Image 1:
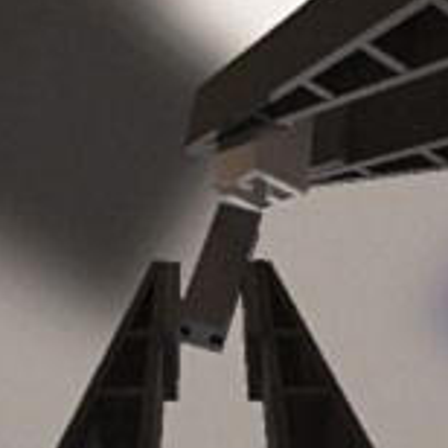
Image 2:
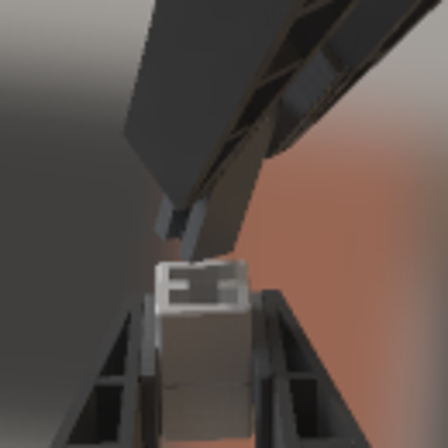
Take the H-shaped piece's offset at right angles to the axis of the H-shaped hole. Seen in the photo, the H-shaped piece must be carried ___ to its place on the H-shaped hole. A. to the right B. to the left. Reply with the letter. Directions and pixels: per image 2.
A

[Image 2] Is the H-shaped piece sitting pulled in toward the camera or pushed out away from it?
Pushed out away from the camera, 6.9 mm.

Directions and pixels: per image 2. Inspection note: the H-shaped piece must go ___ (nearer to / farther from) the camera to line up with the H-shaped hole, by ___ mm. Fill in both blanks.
Nearer to, 6.9 mm

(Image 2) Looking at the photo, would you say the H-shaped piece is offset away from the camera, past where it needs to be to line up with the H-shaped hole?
Yes

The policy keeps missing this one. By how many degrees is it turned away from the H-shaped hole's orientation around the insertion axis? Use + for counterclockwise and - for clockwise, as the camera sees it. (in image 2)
39°

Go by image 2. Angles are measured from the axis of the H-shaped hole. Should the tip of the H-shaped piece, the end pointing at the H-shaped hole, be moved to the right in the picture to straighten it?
Yes

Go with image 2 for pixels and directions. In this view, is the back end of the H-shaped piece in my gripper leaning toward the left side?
No
